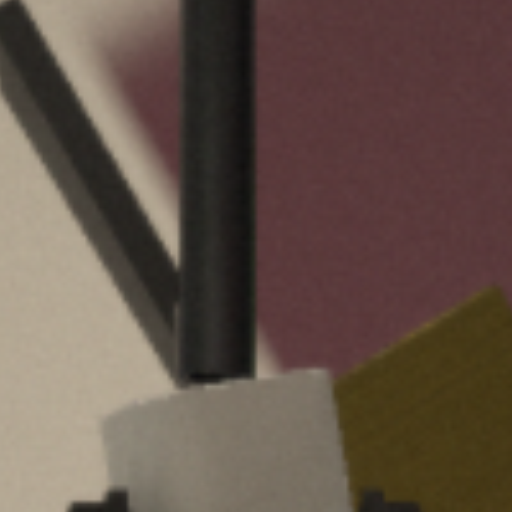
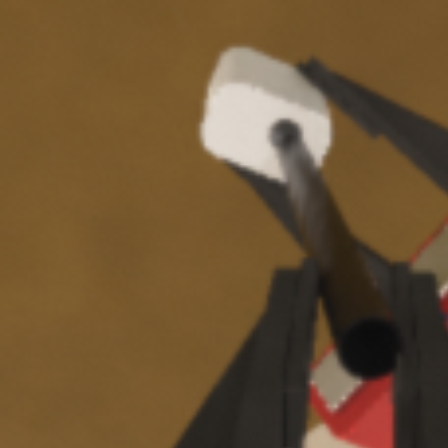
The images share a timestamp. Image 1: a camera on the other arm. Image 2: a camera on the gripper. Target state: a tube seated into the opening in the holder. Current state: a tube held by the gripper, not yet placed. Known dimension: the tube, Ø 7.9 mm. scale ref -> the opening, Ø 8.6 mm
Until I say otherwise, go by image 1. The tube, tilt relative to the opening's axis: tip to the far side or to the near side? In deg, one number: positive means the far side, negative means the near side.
-6
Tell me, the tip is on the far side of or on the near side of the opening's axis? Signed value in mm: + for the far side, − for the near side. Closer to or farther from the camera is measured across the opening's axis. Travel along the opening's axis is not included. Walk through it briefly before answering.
Image 1: tip at (216, 379), opening at (234, 387)
Image 2: tip at (292, 150), opening at (285, 135)
Let g be the gap along the axis, d the offset away from image 1's camera, and s the offset to the right in image 1
s ≈ -1.6 mm
In image 1 it looks 1.1 mm out along the axis: 1.0 g - 0.06 d = 1.1
In image 2 it looks 1.4 mm across the axis (right is positive): -0.71 d + 0.71 s = 1.4
Solving: g = 0.9 mm, d = -3.6 mm
=> -3.6
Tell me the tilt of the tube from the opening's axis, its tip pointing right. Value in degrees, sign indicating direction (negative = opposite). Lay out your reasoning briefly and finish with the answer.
Tip at (216, 379)
30 mm back along its center line: (218, 86)
If it were straight, that would be at (164, 79)
The difference has a component of 51.9 px right
At about 9.95 px/mm, that's 51.9 / 9.95 = 5.2 mm
Its back end leans asin(5.2 / 30) = 10° that way, so its tip points left
=> -10
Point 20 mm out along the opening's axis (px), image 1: (200, 195)
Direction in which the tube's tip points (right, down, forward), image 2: [-0.13, -0.30, 0.94]
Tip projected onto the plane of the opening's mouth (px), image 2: (292, 149)
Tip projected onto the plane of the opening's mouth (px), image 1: (218, 388)
